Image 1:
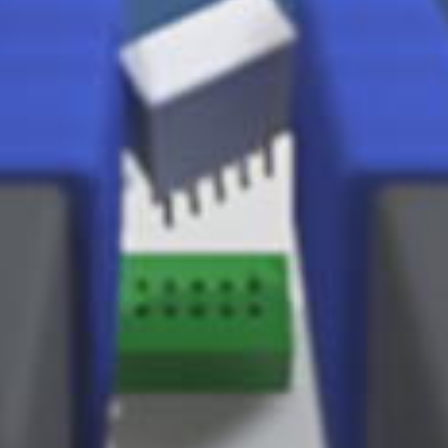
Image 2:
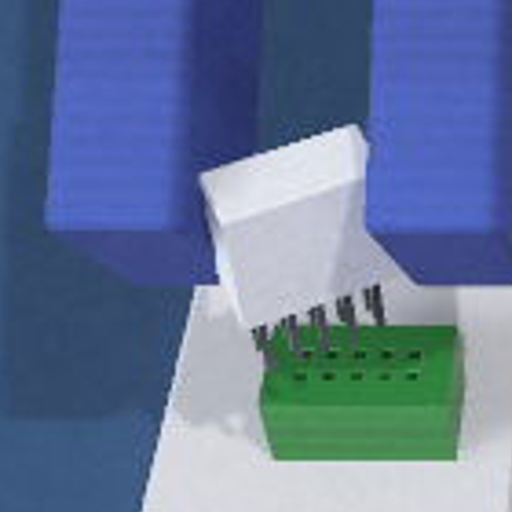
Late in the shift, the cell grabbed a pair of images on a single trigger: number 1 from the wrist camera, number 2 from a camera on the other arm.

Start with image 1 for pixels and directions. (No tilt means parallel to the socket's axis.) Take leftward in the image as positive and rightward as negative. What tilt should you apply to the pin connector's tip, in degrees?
2.1°
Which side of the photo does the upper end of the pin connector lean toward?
The left.
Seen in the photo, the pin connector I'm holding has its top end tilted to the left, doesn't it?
Yes
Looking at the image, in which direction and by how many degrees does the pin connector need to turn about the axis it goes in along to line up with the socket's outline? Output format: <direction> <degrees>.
clockwise 28.7
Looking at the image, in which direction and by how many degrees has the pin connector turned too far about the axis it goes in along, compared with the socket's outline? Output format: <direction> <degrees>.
counterclockwise 28.7
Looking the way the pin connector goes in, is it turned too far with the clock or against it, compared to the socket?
Against it
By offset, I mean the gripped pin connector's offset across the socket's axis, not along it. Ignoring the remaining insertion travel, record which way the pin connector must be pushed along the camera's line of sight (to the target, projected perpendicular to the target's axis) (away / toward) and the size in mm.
Toward, 5 mm
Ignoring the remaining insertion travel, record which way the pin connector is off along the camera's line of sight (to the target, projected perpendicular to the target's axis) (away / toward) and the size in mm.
Away, 5 mm
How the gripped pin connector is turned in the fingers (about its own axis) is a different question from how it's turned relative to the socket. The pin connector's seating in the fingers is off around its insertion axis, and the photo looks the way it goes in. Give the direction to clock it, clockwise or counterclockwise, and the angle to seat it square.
clockwise, 28.7°
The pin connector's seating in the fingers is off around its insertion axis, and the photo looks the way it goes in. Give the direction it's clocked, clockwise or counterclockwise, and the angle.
counterclockwise, 28.7°
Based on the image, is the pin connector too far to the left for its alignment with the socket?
No
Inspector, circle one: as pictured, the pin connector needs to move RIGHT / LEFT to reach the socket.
Left
